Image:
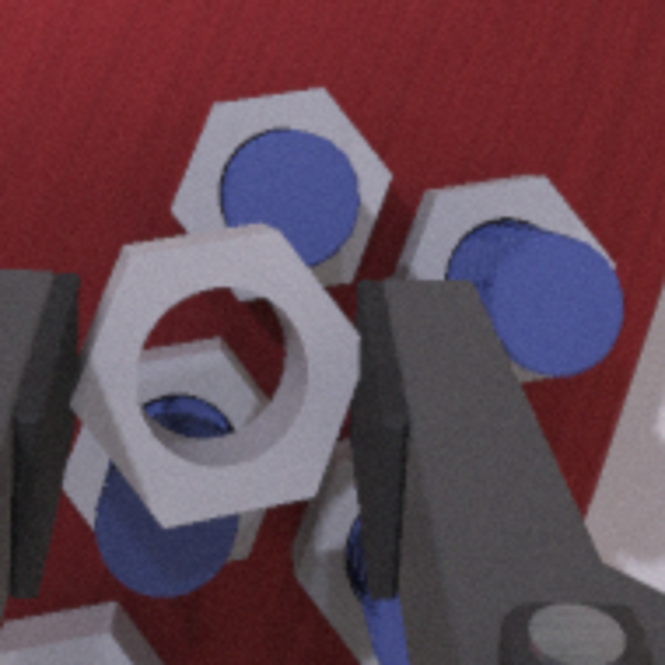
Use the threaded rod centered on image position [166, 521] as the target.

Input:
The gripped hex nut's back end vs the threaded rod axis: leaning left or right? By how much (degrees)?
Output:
Right, 7°

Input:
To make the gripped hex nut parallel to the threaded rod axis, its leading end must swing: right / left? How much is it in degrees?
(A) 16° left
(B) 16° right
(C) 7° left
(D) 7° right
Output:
D

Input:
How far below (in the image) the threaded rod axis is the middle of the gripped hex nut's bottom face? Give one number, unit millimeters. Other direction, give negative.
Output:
-13

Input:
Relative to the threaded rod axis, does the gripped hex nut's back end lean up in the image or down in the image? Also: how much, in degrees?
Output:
Down, 1°

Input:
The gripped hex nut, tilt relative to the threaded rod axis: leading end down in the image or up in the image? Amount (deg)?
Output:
Up, 1°

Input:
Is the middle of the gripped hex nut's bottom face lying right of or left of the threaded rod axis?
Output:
Right

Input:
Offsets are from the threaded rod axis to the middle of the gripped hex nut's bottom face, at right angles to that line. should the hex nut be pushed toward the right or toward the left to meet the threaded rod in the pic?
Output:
toward the left

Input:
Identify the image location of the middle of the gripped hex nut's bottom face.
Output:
x=207, y=355

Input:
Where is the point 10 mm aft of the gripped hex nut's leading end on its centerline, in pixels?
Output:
x=222, y=375

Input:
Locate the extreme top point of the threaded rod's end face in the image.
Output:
x=168, y=446

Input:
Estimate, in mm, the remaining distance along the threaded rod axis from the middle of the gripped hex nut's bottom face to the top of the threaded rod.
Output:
Unclear from nearly end-on: probably 0 to 7 mm. A side view would help.

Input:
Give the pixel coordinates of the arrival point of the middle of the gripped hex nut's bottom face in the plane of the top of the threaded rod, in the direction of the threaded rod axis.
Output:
x=208, y=349

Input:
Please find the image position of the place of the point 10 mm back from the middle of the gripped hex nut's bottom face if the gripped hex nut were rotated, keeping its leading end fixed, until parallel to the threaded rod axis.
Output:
x=206, y=374
